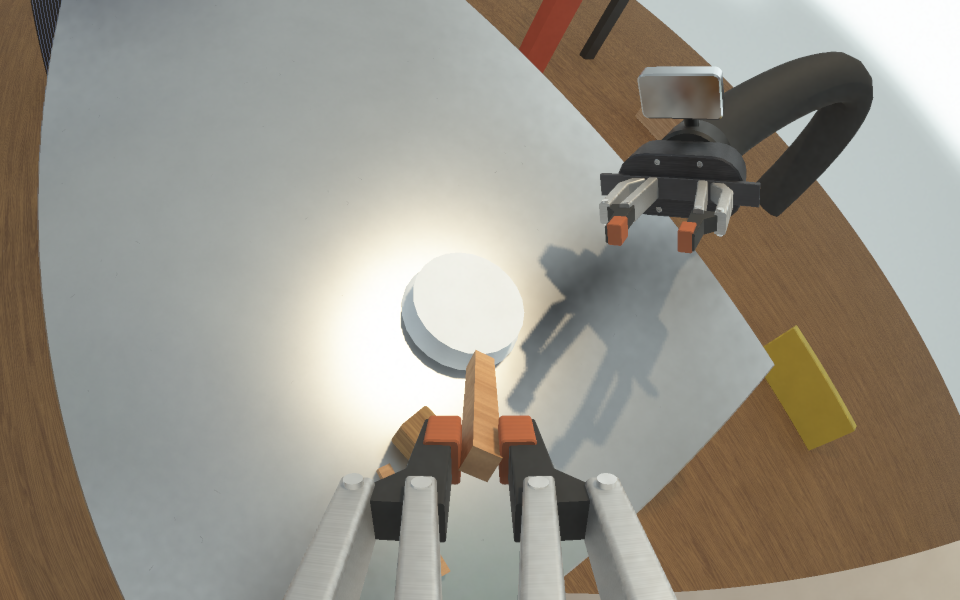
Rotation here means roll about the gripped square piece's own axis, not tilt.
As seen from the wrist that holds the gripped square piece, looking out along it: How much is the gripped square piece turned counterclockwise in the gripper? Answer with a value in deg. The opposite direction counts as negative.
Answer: -27

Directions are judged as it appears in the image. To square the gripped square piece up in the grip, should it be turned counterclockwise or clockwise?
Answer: Counterclockwise

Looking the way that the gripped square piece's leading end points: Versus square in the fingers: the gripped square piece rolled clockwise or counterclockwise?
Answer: Clockwise
